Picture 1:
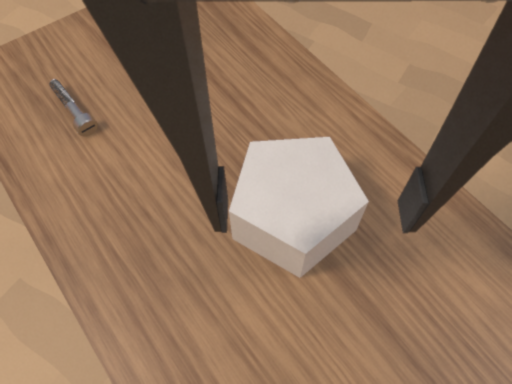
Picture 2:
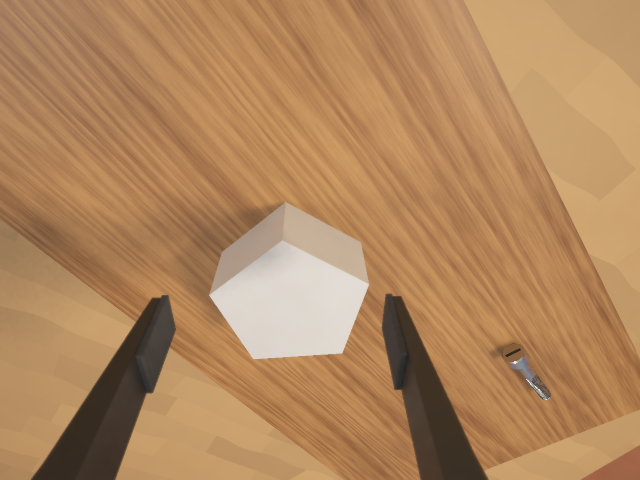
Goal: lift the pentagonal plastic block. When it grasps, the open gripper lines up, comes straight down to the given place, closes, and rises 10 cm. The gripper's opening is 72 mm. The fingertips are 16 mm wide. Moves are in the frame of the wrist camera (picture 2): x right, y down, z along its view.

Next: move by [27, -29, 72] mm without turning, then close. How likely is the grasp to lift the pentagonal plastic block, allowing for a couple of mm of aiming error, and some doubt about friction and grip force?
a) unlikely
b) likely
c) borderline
a

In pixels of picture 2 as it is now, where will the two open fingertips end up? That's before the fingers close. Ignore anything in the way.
[275, 231] and [416, 230]
